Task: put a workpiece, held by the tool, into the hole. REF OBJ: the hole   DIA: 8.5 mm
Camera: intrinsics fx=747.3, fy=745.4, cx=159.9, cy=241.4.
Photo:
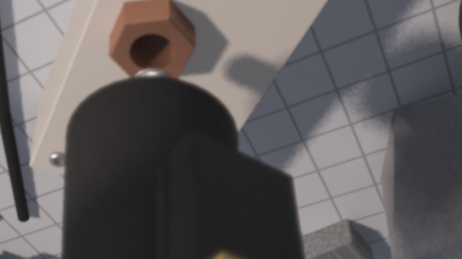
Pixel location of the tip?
(152, 84)
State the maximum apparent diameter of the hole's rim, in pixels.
45 px
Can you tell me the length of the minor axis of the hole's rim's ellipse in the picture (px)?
37 px
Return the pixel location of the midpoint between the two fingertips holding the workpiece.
(160, 239)
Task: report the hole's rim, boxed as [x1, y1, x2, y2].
[129, 33, 174, 70]
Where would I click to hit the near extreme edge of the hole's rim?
(152, 33)
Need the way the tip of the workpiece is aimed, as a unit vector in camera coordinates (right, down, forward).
[0.00, -0.78, 0.62]
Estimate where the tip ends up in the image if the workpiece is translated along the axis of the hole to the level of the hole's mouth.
(153, 52)
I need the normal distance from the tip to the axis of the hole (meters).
0.000 m
